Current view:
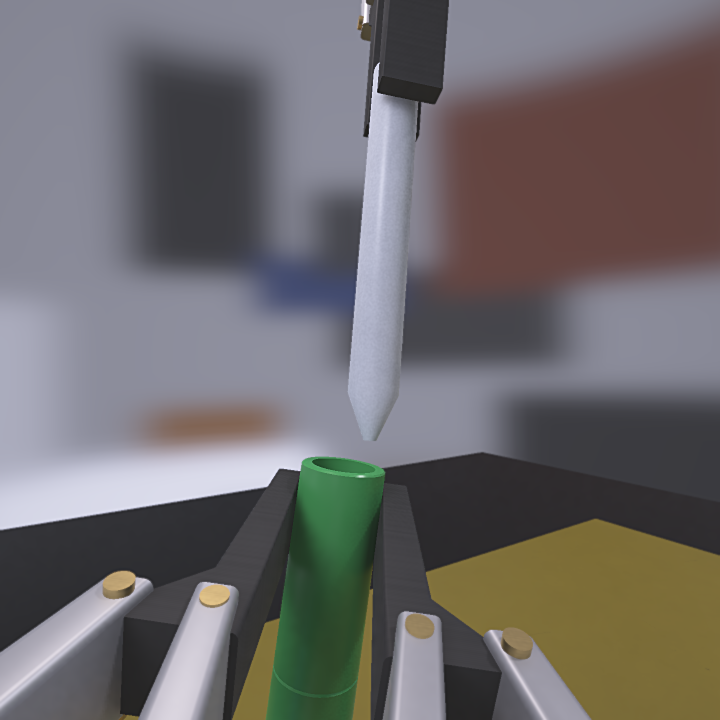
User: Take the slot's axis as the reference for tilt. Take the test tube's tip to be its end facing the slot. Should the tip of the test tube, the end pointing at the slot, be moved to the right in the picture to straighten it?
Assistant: No
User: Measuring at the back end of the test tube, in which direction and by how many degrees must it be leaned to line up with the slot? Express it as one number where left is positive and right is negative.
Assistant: -3°
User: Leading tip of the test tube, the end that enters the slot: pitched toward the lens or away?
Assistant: Toward the lens
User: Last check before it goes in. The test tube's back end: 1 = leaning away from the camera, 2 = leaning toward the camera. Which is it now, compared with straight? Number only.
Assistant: 1
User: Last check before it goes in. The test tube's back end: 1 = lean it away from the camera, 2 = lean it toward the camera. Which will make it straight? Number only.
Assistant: 2
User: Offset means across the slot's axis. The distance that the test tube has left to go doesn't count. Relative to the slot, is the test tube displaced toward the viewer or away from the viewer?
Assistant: Away from the viewer
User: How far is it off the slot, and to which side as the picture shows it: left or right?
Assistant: 6 mm to the right
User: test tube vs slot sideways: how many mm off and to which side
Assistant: 6 mm, right
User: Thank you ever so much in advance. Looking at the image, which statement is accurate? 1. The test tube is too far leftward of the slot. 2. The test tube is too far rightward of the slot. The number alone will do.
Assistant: 2
